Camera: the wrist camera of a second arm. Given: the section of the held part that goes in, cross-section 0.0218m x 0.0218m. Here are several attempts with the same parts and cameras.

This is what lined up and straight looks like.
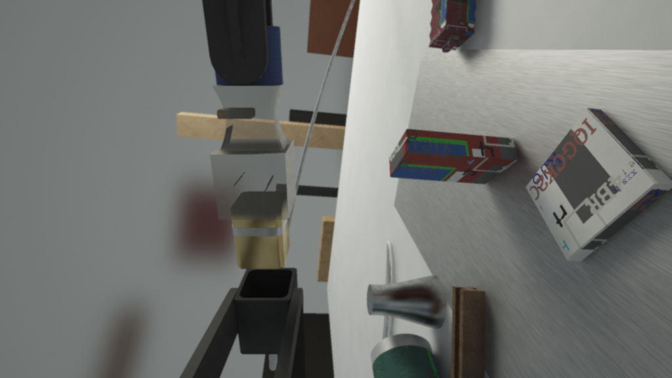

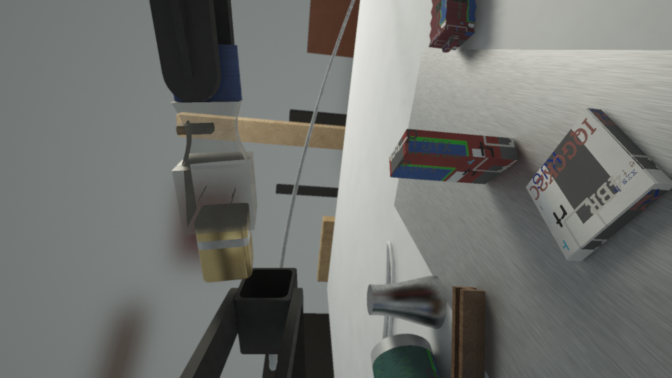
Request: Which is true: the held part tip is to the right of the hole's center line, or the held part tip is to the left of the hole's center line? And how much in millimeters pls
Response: left, 17 mm

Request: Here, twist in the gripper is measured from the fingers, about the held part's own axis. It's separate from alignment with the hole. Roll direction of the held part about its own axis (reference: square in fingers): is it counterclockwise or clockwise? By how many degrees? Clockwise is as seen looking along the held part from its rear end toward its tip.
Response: counterclockwise, 14°

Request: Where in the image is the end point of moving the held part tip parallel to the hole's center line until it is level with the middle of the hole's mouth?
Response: [232, 283]

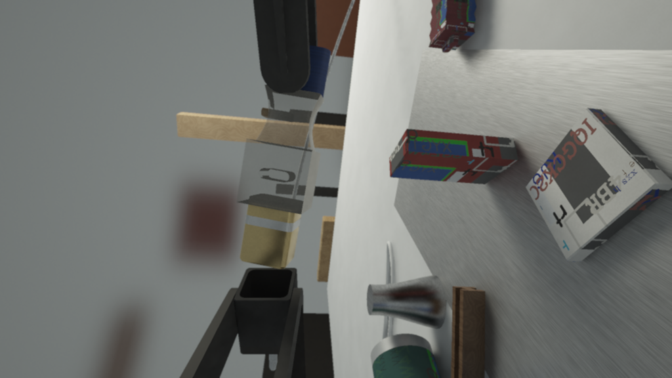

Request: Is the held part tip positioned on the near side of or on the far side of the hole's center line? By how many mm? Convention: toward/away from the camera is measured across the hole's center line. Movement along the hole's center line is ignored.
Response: near side, 2 mm

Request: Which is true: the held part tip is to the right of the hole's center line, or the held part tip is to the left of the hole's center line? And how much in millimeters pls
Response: right, 1 mm

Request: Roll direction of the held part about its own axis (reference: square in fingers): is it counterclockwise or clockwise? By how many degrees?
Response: clockwise, 1°

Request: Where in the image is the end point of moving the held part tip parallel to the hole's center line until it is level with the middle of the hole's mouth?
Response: [269, 284]

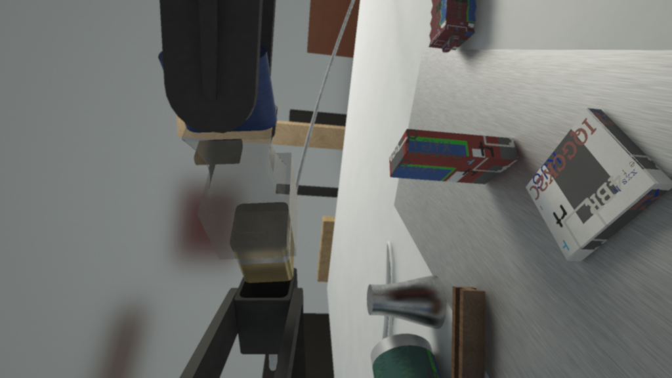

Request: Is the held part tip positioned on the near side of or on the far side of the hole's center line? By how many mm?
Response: near side, 6 mm

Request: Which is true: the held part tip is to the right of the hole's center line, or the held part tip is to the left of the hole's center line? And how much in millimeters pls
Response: right, 2 mm

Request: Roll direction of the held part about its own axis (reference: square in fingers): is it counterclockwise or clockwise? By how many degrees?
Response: 0°

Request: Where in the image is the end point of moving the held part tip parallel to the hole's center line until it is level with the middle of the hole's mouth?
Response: [272, 289]
